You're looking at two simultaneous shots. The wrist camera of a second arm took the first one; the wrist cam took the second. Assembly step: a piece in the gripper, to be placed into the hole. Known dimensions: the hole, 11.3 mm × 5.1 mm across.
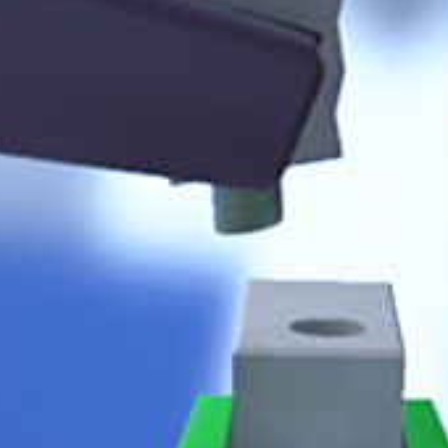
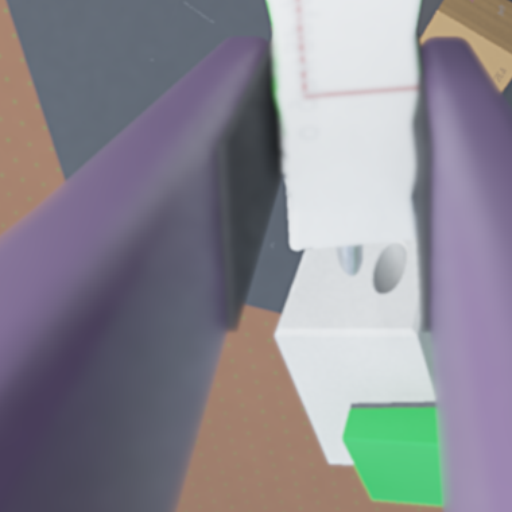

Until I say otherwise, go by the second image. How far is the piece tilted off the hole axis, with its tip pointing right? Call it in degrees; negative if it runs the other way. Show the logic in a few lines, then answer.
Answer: Tip at [349, 250]
30 mm back along its center line: [342, 77]
If it were straight, that would be at [290, 73]
The difference has a component of 48.4 px right
At about 8.37 px/mm, that's 48.4 / 8.37 = 5.8 mm
Its rear end leans asin(5.8 / 30) = 11° that way, so its tip points left
=> -11
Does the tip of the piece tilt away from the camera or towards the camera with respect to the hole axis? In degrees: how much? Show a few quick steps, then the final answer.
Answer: If it were straight, the piece would be seen about 48° from end-on
It's seen about 42° from end-on
Its rear end leans 48 - 42 = 6° towards the camera, so its tip points away from the camera
=> 6° away
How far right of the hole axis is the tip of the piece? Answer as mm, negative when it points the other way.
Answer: -4.9
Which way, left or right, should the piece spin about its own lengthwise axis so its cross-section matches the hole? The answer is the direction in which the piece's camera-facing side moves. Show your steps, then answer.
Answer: Across its tip, its midline runs from [336, 251] to [362, 249]
Matched to the hole, that would run from [337, 248] to [362, 252]
So it's rolled about 18° right
=> left
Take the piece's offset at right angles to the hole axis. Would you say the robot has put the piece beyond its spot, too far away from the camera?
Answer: No
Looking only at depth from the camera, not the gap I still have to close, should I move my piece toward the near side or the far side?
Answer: Toward the far side.
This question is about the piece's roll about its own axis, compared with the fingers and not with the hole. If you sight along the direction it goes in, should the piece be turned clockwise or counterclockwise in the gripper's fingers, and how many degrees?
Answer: Clockwise, 7 degrees
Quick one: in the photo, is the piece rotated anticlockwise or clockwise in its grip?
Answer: It's rotated anticlockwise in its grip.
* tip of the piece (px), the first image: [249, 226]
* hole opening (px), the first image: [330, 326]
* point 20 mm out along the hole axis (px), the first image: [334, 193]
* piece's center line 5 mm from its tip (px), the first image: [247, 195]
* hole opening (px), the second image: [389, 266]
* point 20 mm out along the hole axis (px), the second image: [360, 169]
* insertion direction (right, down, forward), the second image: [0.21, 0.81, 0.55]
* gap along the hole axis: 15.0 mm
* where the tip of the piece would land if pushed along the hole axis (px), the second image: [373, 322]
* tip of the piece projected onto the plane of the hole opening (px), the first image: [249, 324]
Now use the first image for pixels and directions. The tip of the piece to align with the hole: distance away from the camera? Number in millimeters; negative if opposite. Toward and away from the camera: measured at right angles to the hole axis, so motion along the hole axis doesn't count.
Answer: -0.4
